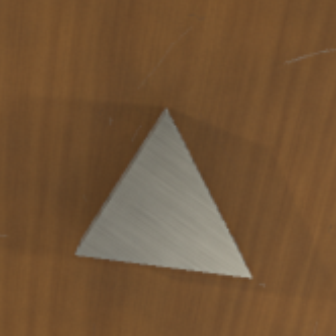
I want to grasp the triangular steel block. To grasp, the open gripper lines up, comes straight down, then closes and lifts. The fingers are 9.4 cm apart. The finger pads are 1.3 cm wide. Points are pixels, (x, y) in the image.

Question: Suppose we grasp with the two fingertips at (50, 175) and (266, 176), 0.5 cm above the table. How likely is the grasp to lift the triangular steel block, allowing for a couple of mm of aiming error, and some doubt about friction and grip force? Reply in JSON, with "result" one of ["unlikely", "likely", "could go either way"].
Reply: {"result": "could go either way"}
